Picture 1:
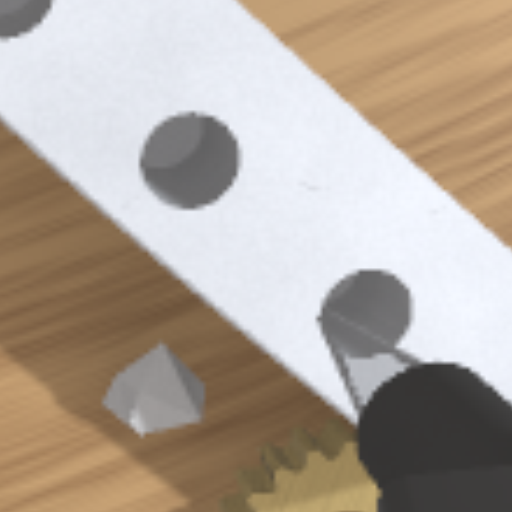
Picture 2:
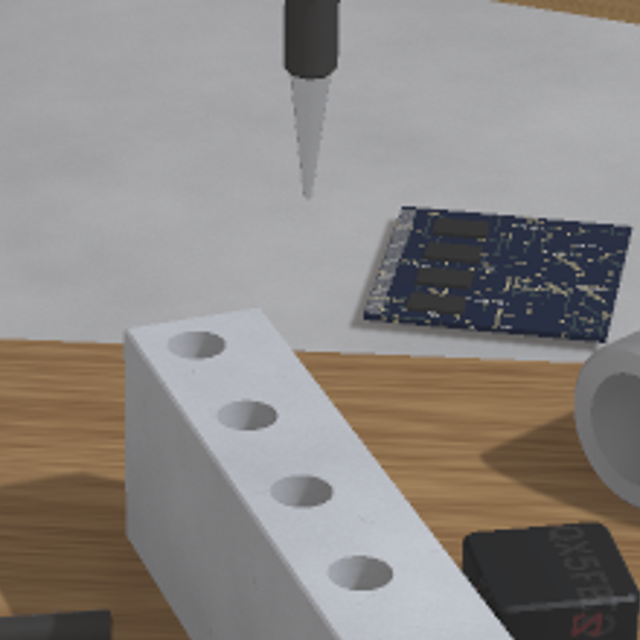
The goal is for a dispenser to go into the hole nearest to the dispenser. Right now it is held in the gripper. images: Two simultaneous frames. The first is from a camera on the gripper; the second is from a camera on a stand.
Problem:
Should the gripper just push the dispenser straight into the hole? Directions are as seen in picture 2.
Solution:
Yes. It's lined up and straight, so slide it straight in.
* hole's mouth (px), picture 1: (190, 161)
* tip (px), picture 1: (325, 318)
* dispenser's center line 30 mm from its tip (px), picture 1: (446, 449)
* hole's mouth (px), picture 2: (301, 491)
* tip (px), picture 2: (307, 197)
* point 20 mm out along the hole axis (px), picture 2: (303, 401)
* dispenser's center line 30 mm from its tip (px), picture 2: (311, 45)
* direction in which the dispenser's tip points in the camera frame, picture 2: [0.02, 0.83, 0.56]
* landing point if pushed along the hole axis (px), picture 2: (301, 493)
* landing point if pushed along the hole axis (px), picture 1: (192, 166)

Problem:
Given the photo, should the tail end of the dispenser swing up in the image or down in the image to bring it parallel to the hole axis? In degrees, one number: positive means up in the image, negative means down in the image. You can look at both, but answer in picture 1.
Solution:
0

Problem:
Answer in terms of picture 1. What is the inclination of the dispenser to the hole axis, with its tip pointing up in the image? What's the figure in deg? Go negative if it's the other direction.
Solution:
0
